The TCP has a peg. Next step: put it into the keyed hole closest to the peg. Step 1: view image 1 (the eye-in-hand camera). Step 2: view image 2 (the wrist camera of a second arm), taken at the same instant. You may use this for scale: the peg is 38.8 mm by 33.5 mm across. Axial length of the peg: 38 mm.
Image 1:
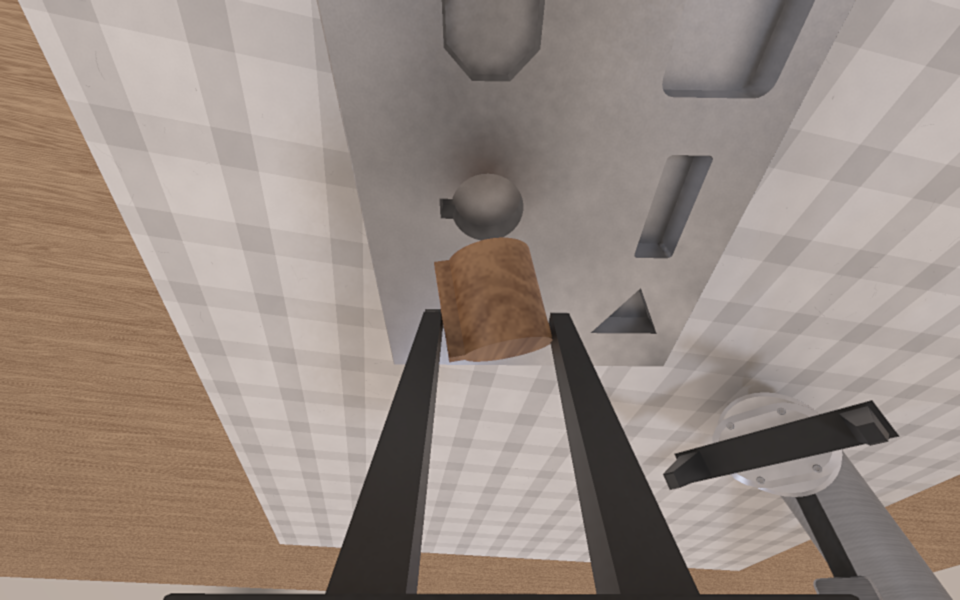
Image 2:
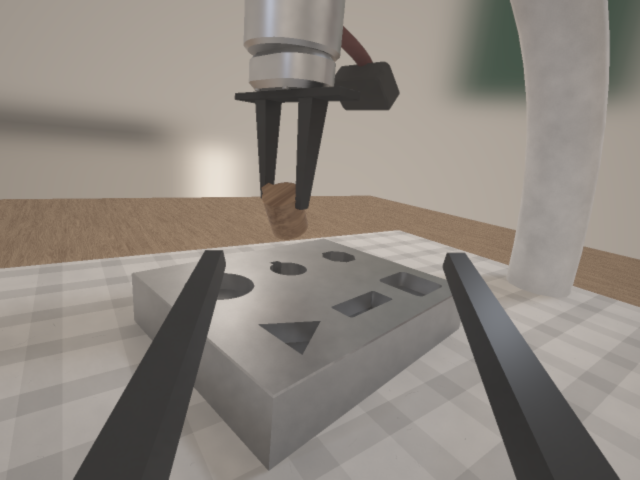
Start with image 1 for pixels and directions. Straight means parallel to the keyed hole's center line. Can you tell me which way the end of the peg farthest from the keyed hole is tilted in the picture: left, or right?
Right
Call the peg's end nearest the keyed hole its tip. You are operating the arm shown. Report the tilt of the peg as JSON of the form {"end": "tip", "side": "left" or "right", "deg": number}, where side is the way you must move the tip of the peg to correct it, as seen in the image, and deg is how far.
{"end": "tip", "side": "right", "deg": 9}
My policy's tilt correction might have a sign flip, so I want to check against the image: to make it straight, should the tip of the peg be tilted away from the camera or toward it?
The tip should be tilted away from the camera.
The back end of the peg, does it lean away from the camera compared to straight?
Yes
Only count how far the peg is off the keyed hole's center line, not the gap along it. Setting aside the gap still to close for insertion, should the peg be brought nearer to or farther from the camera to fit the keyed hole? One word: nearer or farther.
nearer
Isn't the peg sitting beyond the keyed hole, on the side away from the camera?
Yes
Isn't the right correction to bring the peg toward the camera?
Yes
